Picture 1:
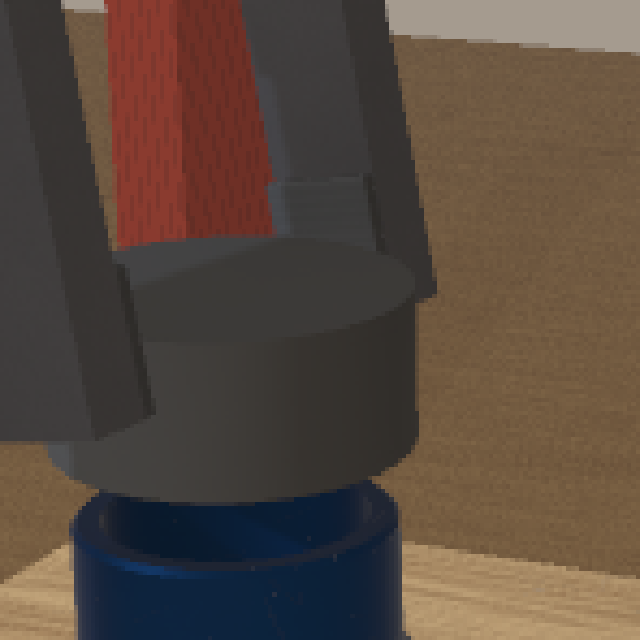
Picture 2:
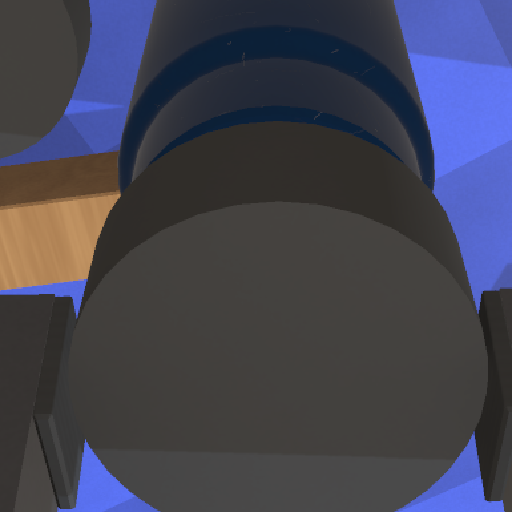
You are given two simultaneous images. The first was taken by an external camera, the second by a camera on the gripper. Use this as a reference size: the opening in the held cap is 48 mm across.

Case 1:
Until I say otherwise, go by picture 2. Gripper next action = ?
It's lined up and straight, so guide it straight on.
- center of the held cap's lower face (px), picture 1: x=233, y=439
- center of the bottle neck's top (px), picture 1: x=235, y=512
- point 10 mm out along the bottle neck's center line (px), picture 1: x=232, y=445
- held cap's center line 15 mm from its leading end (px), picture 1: x=229, y=337
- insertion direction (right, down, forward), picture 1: [0.03, 0.96, 0.29]
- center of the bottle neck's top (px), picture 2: x=277, y=257
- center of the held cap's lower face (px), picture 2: x=278, y=295
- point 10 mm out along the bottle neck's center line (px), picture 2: x=278, y=293
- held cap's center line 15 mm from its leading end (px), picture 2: x=279, y=356
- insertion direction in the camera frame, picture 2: [-0.03, -0.60, 0.80]
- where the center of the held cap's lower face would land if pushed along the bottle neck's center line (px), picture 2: x=278, y=256
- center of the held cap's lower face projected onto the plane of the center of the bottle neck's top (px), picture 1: x=236, y=513
